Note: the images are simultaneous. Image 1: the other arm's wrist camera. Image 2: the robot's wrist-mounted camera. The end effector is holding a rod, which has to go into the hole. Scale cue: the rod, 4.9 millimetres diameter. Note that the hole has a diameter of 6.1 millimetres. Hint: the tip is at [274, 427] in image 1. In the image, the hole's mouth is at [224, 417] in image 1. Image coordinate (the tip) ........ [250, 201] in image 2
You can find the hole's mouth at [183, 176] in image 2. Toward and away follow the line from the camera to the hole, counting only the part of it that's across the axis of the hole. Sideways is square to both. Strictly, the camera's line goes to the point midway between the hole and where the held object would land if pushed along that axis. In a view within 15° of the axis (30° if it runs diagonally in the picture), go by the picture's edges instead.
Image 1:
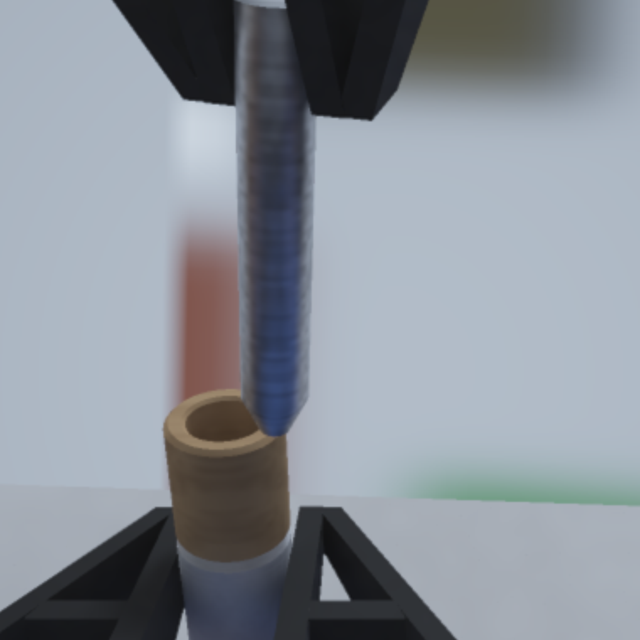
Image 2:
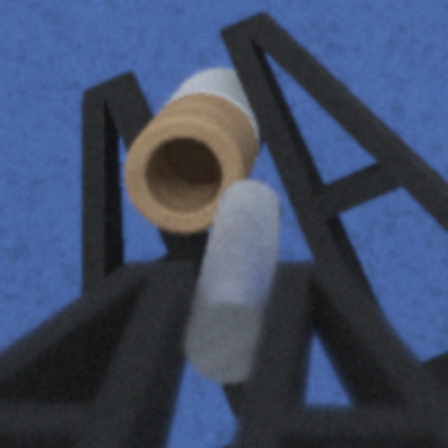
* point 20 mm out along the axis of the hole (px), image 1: [203, 169]
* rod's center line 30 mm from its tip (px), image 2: [228, 340]
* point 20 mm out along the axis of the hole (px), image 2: [136, 249]
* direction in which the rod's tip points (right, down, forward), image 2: [-0.07, -0.14, 0.99]
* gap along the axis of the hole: 1.5 mm
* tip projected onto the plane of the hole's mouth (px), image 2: [253, 196]
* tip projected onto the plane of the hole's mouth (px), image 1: [275, 444]
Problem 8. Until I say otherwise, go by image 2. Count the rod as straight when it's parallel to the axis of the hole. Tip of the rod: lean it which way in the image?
Right
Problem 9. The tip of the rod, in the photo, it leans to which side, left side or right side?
left
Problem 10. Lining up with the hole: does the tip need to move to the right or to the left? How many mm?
left, 5.6 mm
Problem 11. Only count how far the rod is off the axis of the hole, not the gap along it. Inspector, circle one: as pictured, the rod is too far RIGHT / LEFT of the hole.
Right
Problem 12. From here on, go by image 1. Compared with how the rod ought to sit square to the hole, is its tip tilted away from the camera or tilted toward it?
Away from the camera
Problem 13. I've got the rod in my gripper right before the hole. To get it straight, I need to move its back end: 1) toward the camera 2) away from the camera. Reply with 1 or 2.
2
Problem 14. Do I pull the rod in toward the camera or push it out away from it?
Push it out away from the camera, 4.3 mm.
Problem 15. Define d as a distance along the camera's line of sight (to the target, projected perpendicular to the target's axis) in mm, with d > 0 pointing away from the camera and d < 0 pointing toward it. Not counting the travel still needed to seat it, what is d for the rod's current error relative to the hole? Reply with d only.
-4.3
